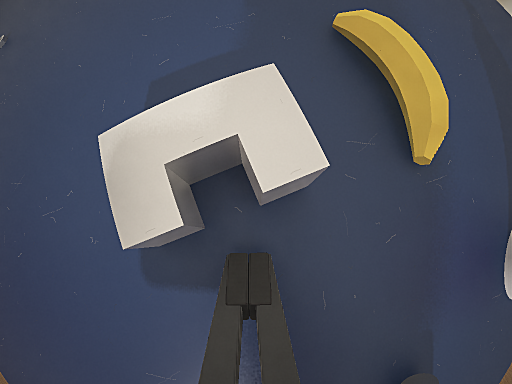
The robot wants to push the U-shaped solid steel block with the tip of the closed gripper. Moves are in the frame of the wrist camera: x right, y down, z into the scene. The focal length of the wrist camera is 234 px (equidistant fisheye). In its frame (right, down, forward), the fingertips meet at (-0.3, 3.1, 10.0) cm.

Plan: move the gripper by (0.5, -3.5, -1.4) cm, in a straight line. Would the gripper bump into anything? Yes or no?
Yes
